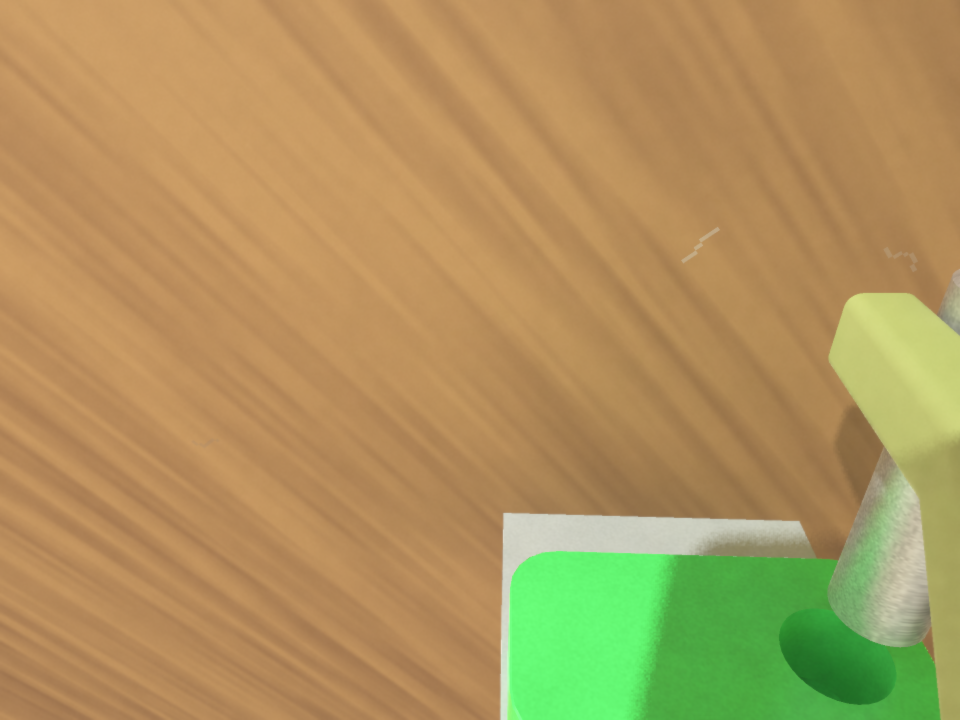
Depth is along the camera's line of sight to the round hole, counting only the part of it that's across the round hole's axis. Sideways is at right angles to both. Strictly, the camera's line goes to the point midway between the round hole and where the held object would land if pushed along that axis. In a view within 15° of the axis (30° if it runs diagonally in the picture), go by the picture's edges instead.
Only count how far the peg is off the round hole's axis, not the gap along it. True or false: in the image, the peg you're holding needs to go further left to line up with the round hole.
True
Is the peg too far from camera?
Yes
